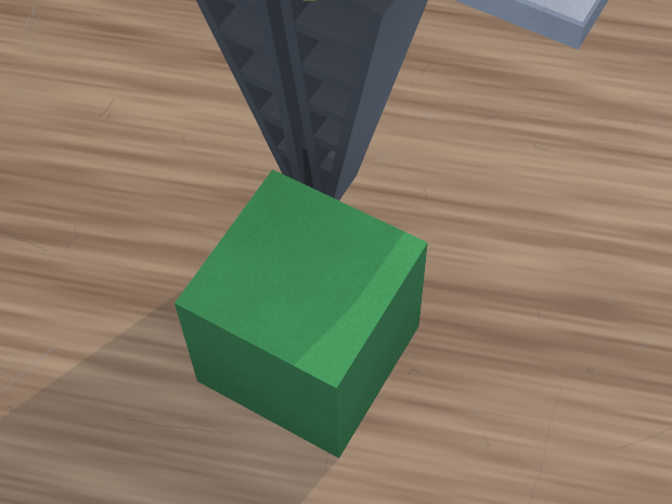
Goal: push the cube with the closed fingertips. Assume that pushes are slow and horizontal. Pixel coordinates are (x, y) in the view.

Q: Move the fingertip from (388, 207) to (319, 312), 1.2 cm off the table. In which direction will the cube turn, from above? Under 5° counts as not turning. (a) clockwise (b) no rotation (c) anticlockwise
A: b
